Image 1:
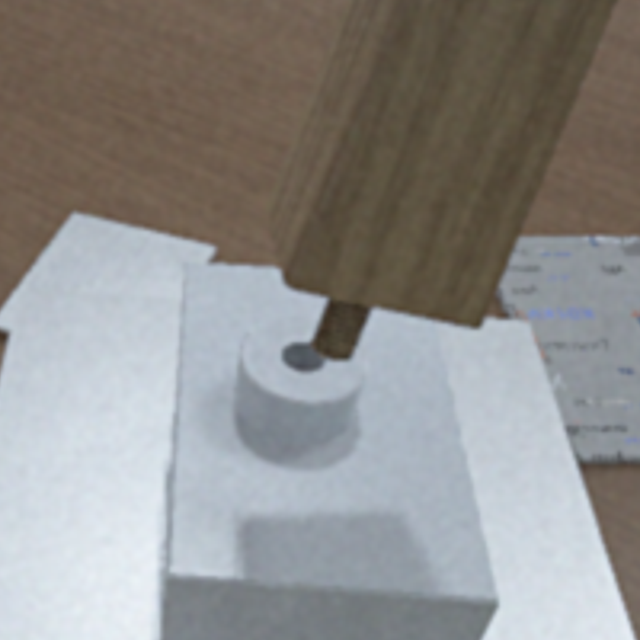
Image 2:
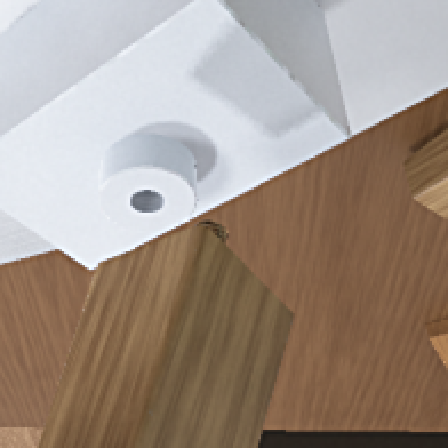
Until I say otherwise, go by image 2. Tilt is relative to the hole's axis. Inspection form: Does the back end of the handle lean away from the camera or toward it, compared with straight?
The back end leans 2° toward the camera.

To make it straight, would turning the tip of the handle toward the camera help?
Yes

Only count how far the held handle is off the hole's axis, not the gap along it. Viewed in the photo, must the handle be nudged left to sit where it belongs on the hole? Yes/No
Yes

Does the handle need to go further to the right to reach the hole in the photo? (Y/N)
N

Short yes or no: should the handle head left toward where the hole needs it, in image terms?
Yes

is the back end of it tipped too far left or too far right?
left

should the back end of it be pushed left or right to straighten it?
right

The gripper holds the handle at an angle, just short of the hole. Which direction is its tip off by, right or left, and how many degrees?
Right, 15 degrees

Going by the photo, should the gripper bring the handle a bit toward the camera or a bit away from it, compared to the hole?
A bit away from the camera, 10 mm.

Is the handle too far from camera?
No
